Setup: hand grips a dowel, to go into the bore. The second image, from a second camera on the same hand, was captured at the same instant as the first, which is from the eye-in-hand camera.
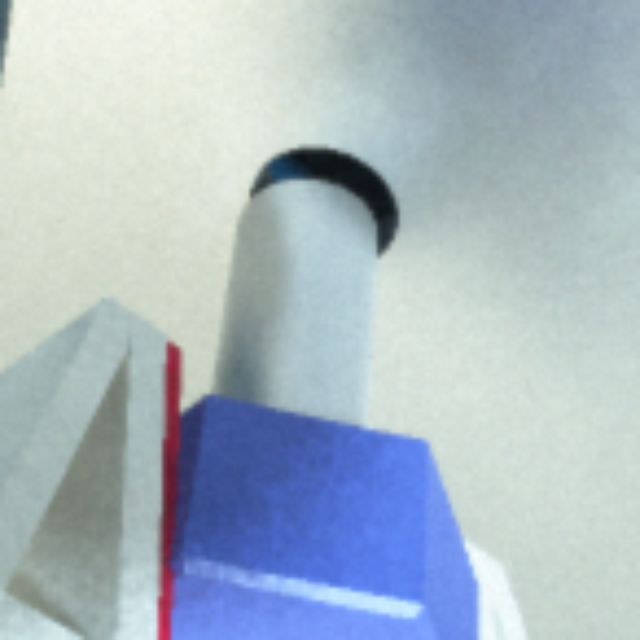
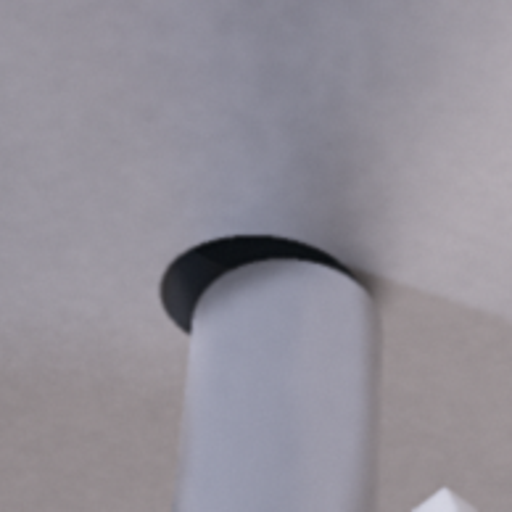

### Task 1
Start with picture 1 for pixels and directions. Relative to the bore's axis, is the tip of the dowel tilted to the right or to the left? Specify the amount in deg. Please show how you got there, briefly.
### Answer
Tip at [307, 232]
30 mm back along its center line: [267, 604]
If it were straight, that would be at [168, 586]
The difference has a component of 99.0 px to the right
At about 20.64 px/mm, that's 99.0 / 20.64 = 4.8 mm
Its back end leans asin(4.8 / 30) = 9° that way, so its tip points to the left
So: Left, 9 degrees
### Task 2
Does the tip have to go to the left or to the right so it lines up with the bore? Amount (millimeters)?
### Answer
Right, 0.4 mm
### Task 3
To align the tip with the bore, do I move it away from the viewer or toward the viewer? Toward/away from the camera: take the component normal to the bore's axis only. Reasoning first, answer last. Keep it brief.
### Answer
Picture 1: tip at [307, 232], bore at [323, 210]
Picture 2: tip at [288, 323], bore at [261, 297]
Let g be the gap along the axis, d the offset away from picture 1's camera, and s the offset to the right in picture 1
s ≈ -0.4 mm
In picture 1 it looks 1.6 mm out along the axis: 0.61 g + 0.79 d = 1.6
In picture 2 it looks 1.3 mm across the axis (right is positive): 0.99 d + 0.16 s = 1.3
Solving: g = 0.8 mm, d = 1.4 mm
So: Toward
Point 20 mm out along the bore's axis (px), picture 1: [240, 427]
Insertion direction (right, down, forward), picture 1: [0.24, -0.41, 0.88]
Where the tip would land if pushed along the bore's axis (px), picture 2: [289, 308]
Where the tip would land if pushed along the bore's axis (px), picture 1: [310, 224]
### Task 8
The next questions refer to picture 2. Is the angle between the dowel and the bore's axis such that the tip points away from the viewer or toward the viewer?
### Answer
Away
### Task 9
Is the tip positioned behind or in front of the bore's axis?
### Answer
Behind
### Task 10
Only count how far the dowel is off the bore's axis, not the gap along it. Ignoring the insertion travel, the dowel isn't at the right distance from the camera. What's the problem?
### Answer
It's too far from the camera.
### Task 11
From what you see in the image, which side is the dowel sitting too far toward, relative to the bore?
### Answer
The right
